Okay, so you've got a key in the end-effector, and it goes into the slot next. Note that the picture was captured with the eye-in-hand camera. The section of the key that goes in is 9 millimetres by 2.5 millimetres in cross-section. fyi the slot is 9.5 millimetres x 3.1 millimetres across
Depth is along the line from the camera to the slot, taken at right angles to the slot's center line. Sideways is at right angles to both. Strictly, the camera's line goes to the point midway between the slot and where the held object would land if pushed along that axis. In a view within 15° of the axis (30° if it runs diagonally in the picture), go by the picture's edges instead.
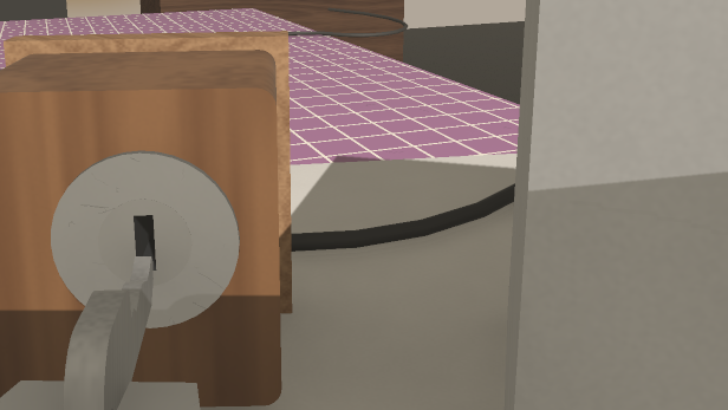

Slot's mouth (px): (145, 243)
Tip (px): (145, 271)
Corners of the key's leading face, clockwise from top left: (137, 263), (153, 263), (153, 279), (137, 279)
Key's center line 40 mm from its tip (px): (104, 392)
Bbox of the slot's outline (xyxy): [133, 215, 156, 270]
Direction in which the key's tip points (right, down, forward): [-0.07, -0.08, 0.99]
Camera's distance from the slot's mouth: 12.1 cm
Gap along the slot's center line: 1.5 mm
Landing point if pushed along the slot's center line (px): (146, 267)
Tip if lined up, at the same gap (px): (143, 247)
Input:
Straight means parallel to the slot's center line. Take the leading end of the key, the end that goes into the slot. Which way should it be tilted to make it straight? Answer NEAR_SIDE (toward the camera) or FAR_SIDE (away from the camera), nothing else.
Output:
NEAR_SIDE
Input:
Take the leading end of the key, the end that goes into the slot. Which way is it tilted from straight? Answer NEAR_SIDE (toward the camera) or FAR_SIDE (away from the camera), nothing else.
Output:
FAR_SIDE
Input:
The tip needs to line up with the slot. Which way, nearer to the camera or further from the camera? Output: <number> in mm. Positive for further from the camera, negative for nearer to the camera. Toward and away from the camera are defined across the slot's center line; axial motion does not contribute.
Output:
-3.8
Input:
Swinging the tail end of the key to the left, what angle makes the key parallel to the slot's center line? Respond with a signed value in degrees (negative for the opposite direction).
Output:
0
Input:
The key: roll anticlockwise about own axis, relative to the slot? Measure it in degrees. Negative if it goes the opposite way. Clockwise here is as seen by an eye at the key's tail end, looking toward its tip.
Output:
-2
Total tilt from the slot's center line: 9°
